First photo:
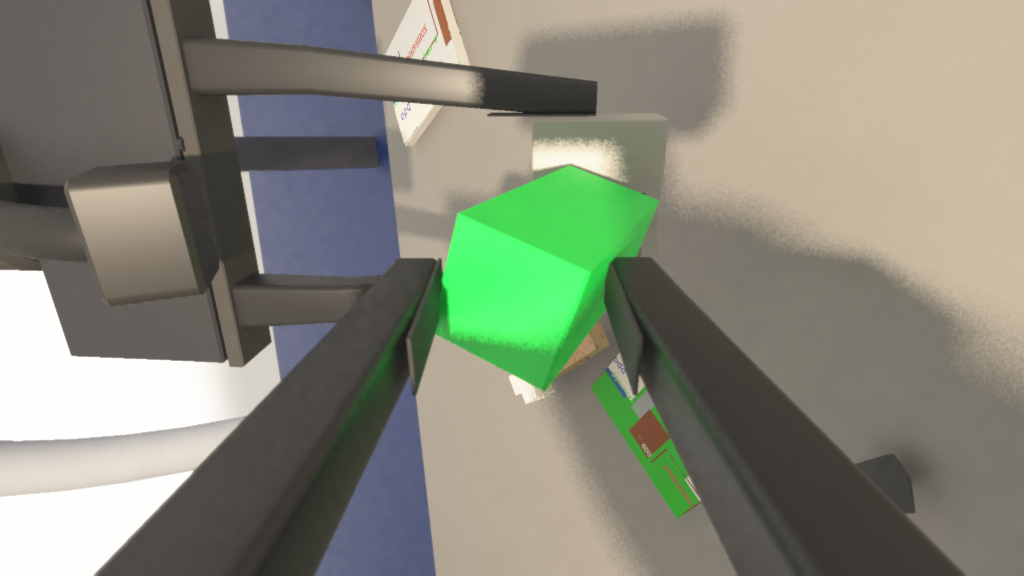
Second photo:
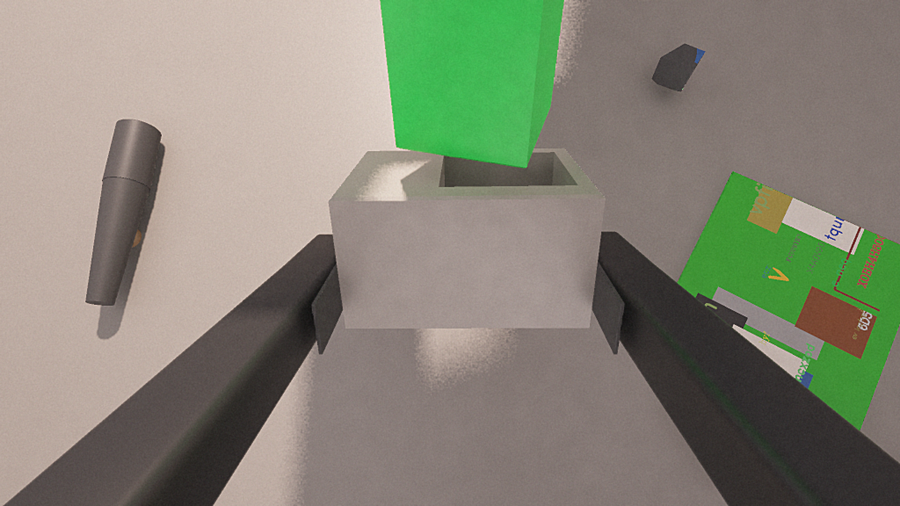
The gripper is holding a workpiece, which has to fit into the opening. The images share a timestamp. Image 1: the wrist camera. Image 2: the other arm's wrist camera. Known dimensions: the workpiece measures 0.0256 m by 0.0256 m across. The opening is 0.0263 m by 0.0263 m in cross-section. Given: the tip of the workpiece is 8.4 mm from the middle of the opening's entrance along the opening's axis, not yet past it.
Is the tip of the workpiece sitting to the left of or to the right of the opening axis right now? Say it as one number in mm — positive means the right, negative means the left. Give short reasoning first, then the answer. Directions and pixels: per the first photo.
Tip at [597, 226], opening at [596, 237]
Gap along the axis ≈ 8.4 mm
Pushed straight in, it lands at [597, 218]
Its miss has a component of 0.0 px to the right
Scale that way ≈ 3.49 px/mm
Offset = 0.0 / 3.49 = 0.0 mm
=> 0.0
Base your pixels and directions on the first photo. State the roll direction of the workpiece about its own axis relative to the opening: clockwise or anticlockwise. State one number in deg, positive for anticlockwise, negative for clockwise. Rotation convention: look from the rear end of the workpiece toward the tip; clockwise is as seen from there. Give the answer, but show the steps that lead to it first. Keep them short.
Across its tip, its midline runs from [558, 209] to [639, 243]
Matched to the opening, that would run from [555, 221] to [642, 230]
So it's rolled about 17° clockwise
=> -17
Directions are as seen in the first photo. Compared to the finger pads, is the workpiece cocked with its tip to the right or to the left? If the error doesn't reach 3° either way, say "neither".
right
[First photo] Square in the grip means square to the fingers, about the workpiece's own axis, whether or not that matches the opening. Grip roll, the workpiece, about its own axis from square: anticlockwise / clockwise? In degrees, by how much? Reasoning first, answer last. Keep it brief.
Across its tip, its midline runs from [558, 209] to [639, 243]
Square in the fingers, that would run from [555, 221] to [642, 230]
So it's rolled about 17° clockwise
=> clockwise, 17°
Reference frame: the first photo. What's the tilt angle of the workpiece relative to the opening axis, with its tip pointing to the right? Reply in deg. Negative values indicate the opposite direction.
17
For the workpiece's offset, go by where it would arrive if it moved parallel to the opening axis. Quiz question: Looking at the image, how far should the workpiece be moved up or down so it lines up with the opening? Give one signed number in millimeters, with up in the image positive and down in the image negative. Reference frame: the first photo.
-5.4 mm
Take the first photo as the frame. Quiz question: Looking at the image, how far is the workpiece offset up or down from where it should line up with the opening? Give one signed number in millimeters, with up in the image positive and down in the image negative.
+5.4 mm
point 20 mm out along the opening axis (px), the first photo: [597, 257]
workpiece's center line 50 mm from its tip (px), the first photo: [525, 286]
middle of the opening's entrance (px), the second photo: [503, 167]
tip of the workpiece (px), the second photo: [477, 128]
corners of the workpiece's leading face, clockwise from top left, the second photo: [441, 96], [547, 109], [523, 168], [400, 148]
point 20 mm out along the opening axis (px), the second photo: [505, 67]
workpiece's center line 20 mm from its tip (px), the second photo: [479, 25]
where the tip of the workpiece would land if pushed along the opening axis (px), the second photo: [477, 167]
